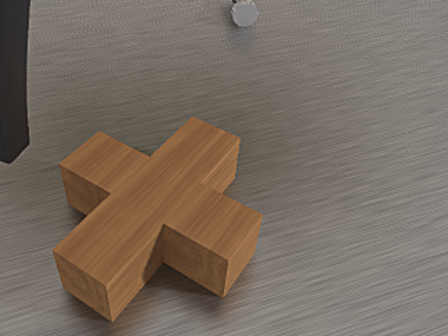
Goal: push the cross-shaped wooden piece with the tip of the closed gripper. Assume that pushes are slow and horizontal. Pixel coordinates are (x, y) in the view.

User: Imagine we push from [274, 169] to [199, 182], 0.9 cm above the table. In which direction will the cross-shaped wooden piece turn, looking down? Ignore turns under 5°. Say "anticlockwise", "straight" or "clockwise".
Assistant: anticlockwise

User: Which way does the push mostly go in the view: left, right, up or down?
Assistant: left
